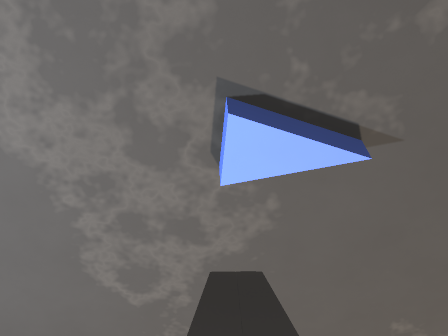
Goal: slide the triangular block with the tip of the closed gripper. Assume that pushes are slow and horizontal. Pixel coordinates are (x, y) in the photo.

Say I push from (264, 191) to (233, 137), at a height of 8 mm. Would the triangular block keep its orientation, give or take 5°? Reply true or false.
false
